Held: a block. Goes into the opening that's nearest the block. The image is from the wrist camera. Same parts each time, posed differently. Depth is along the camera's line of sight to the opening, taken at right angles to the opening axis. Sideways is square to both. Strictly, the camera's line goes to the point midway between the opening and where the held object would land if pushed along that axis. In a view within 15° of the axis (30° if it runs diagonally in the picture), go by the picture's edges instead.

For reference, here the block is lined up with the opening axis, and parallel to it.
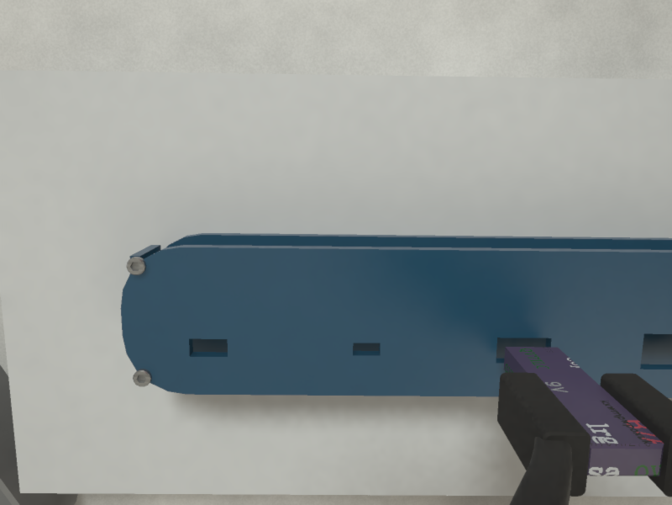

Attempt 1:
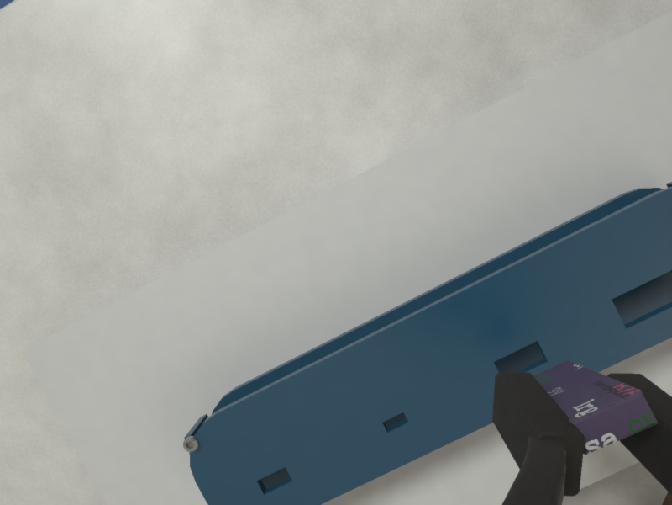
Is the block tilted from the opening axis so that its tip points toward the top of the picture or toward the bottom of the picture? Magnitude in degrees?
down, 10°

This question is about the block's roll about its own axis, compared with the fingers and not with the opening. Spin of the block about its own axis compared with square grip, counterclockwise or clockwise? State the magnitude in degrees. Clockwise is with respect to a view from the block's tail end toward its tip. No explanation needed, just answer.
counterclockwise, 26°

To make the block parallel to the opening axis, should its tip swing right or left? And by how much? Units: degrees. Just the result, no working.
left, 5°

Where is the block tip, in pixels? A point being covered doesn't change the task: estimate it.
(548, 381)

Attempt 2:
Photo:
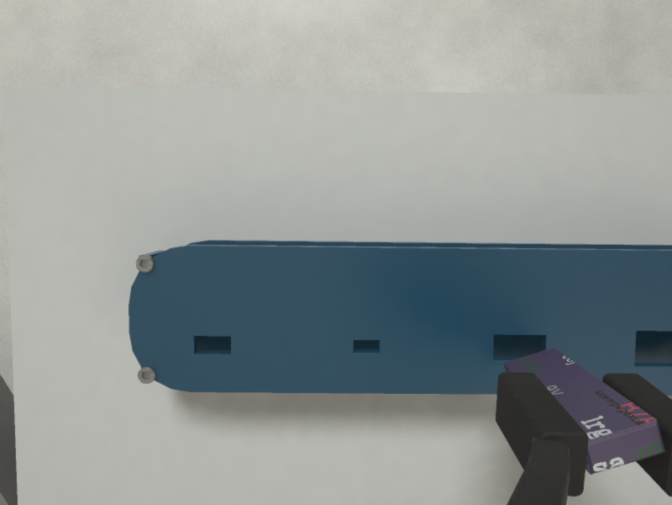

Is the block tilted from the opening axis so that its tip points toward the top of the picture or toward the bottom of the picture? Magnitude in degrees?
0°

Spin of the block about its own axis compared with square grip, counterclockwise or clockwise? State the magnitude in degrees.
counterclockwise, 18°

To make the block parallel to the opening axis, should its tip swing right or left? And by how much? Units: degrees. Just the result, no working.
left, 1°

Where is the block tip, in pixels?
(530, 365)

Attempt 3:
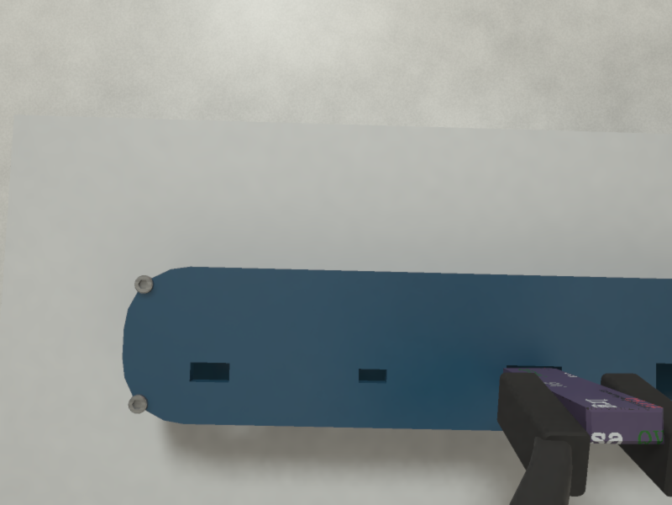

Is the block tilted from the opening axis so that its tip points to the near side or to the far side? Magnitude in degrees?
0°

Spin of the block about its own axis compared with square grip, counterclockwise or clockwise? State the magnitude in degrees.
0°

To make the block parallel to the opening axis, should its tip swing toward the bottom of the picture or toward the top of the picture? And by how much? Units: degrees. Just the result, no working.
0°

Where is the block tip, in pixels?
(528, 379)
